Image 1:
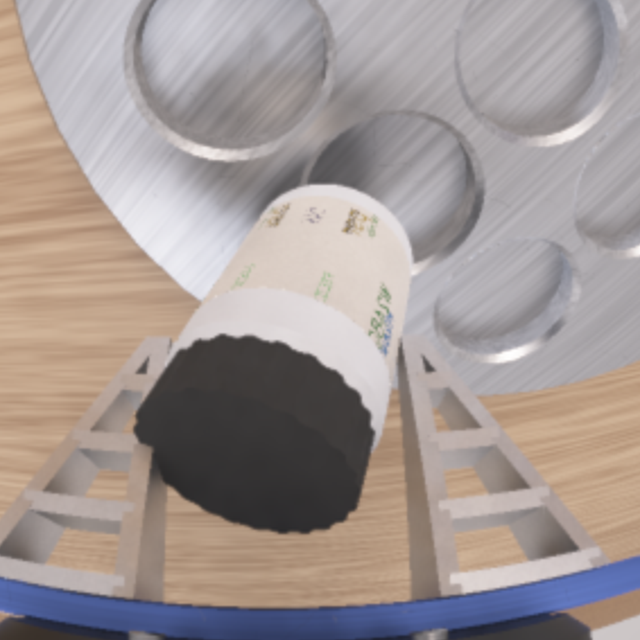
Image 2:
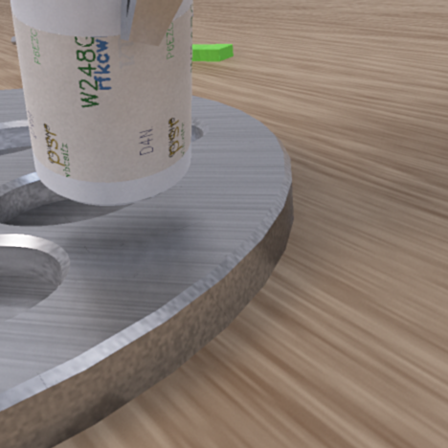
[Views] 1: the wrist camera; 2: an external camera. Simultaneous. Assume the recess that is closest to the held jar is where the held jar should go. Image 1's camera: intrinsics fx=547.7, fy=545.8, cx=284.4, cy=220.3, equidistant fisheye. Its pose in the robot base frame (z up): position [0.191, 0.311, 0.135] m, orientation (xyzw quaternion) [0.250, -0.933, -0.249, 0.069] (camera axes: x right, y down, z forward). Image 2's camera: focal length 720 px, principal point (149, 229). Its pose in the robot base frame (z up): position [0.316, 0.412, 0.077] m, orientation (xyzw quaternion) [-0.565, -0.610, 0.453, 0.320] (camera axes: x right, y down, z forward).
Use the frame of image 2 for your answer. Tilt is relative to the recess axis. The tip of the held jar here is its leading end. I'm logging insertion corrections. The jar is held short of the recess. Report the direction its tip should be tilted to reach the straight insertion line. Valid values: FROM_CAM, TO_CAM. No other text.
TO_CAM
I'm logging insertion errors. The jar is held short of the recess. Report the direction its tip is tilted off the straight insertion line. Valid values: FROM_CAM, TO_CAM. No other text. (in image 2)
FROM_CAM
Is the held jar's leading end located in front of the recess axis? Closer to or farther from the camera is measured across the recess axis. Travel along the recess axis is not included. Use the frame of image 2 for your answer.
yes
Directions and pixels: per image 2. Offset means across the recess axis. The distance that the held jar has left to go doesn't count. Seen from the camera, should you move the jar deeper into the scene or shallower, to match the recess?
Deeper
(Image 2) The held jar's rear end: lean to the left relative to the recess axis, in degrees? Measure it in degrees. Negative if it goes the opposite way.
-3.2
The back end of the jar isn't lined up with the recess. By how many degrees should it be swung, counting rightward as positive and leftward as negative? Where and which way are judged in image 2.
-3.2°
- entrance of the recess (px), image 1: (393, 201)
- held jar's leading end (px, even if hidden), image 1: (332, 254)
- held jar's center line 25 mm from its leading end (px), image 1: (307, 316)
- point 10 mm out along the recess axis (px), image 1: (401, 220)
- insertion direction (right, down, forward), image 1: [0.00, -0.50, 0.87]
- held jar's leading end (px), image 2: (113, 164)
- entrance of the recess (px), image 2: (67, 191)
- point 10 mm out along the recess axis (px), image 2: (61, 156)
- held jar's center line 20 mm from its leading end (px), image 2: (108, 94)
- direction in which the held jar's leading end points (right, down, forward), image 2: [0.03, 0.78, 0.62]
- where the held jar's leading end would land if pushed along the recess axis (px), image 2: (118, 199)
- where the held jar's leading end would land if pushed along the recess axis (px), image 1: (329, 234)
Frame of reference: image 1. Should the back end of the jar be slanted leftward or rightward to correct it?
It should be slanted rightward.
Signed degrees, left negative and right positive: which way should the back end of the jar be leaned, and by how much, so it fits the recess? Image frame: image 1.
+15.6°
